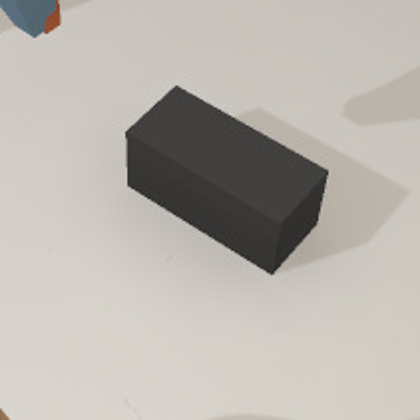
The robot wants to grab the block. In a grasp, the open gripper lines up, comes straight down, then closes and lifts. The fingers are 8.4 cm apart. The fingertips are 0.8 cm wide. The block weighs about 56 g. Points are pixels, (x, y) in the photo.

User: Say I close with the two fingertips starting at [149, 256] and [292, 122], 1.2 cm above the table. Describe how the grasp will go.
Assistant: It's held firmly, and lifts cleanly.
